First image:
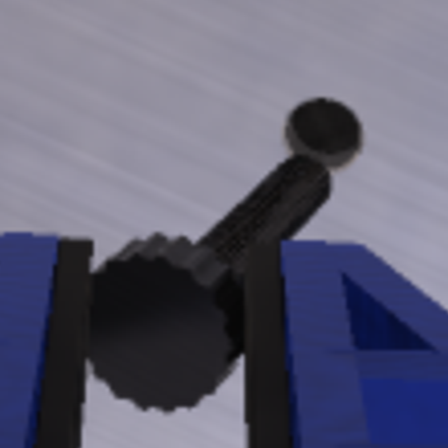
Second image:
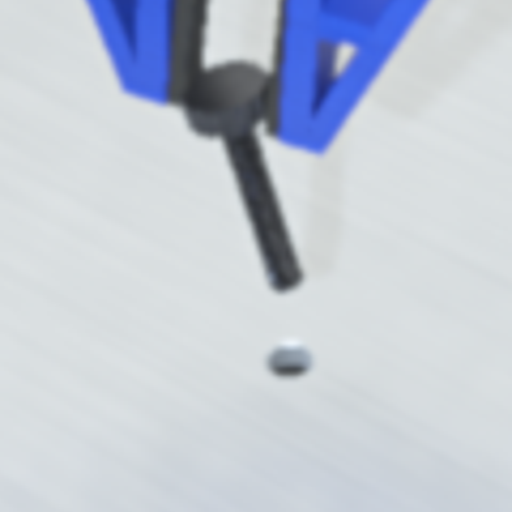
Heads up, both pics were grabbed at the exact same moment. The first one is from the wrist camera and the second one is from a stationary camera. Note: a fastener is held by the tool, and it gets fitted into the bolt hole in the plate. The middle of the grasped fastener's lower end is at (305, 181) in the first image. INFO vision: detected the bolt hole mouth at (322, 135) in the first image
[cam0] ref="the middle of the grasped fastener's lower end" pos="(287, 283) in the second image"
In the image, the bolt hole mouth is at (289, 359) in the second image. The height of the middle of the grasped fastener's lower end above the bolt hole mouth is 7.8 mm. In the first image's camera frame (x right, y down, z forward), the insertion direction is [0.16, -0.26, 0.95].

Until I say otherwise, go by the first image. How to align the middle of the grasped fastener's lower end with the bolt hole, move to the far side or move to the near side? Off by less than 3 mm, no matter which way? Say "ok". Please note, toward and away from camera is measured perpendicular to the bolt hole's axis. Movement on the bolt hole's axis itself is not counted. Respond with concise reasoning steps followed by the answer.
The first image: tip at (305, 181), bolt hole at (322, 135)
The second image: tip at (287, 283), bolt hole at (289, 359)
Let g be the gap along the axis, d the offset away from the first image's camera, and s the offset to the right in the first image
s ≈ -0.1 mm
In the first image it looks 2.4 mm out along the axis: 0.38 g + 0.92 d = 2.4
In the second image it looks 6.0 mm out along the axis: 0.73 g - 0.53 d - 0.43 s = 6.0
Solving: g = 7.7 mm, d = -0.6 mm
So: ok
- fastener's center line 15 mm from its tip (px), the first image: (190, 295)
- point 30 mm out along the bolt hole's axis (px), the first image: (230, 399)
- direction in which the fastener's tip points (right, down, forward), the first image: [0.36, -0.23, 0.90]
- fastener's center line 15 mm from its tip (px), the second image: (237, 131)
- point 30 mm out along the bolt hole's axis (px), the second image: (263, 69)
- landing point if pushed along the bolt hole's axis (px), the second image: (293, 354)
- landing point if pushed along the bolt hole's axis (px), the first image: (325, 124)
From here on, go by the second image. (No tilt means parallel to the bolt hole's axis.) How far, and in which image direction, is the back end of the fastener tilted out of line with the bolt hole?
11° to the left
